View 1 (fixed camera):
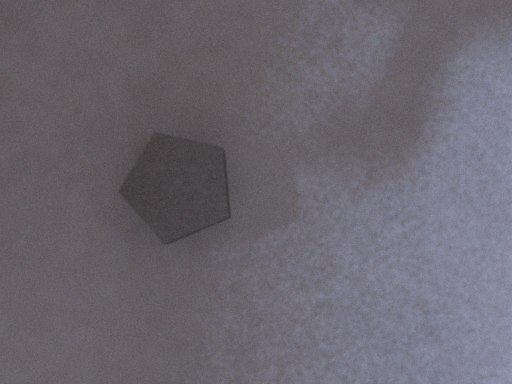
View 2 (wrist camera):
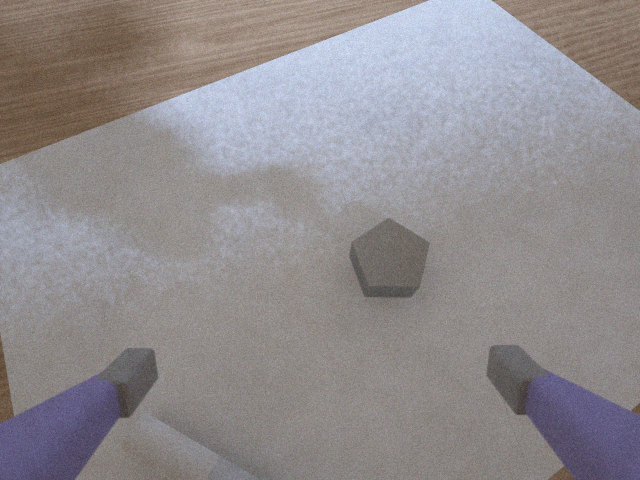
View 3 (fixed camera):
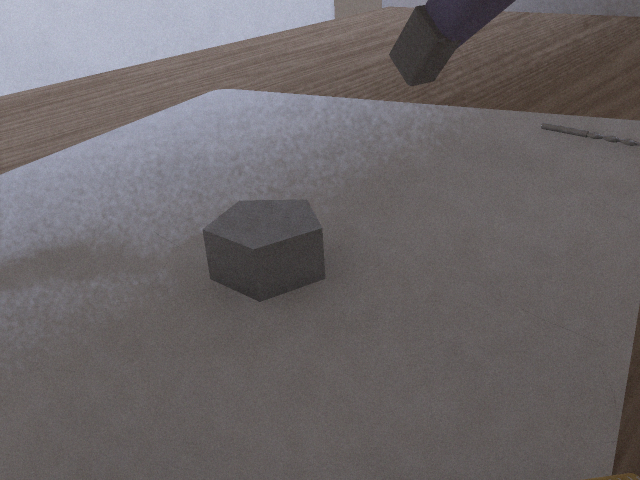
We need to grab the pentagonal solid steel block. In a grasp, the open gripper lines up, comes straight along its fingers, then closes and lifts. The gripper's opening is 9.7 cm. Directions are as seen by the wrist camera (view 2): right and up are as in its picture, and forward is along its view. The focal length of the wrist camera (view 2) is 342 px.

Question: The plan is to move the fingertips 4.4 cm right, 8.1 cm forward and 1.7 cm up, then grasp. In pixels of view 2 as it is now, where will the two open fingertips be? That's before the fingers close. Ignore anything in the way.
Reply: (311, 276) and (494, 274)

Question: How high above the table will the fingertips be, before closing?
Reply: 1.3 cm

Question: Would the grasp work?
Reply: Yes.

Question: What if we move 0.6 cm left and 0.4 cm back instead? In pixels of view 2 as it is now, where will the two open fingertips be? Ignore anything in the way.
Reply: (129, 368) and (473, 365)

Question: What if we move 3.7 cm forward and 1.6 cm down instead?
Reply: (200, 371) and (442, 369)

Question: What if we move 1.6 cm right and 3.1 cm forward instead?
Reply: (236, 334) and (488, 332)

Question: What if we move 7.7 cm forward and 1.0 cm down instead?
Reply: (227, 329) and (414, 327)
